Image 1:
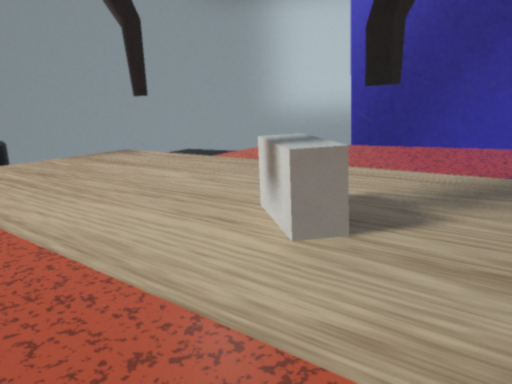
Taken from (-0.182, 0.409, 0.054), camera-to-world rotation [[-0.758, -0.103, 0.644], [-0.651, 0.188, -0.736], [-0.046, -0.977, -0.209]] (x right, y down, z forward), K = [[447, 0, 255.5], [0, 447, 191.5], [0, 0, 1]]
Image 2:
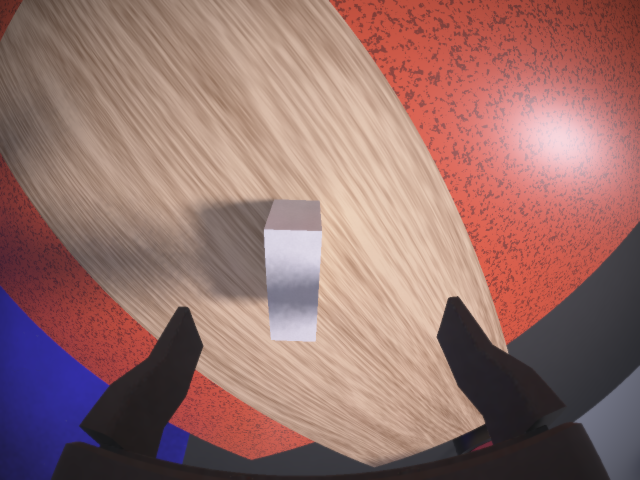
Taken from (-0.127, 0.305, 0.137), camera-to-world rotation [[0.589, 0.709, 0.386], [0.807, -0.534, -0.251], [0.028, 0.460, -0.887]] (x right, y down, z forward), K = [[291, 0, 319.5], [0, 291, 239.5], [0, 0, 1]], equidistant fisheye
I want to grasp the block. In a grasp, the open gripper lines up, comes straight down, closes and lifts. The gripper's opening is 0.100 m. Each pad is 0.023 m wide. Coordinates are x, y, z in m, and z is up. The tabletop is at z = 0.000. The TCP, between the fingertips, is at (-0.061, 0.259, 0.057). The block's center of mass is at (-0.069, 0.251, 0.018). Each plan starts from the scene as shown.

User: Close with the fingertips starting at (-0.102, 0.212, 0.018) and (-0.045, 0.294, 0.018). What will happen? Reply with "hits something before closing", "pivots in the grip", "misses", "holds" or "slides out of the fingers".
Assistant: holds

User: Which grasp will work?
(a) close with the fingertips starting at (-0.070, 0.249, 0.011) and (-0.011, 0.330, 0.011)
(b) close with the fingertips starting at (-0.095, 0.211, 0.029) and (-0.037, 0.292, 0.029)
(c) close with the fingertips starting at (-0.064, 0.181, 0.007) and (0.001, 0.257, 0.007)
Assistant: (b)

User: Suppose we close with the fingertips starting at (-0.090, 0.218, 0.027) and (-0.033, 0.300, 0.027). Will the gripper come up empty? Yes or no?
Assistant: No

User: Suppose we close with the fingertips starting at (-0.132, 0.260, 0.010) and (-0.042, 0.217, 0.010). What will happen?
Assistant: It slips out as the fingers close.

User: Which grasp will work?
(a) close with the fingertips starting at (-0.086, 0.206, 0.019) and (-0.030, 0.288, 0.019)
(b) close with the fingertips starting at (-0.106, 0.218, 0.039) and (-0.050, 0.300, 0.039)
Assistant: (a)

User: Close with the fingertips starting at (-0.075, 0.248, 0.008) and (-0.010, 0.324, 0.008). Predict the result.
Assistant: A finger hits the block on the way in.

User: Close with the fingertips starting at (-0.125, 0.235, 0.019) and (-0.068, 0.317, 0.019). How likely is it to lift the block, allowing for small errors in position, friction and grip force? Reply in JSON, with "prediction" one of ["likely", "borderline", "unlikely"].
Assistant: {"prediction": "likely"}
